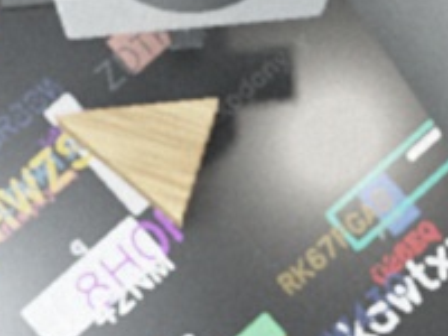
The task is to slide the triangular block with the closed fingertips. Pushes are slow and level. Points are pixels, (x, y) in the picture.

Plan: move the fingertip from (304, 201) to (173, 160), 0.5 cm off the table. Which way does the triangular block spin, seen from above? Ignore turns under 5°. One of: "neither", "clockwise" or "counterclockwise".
neither
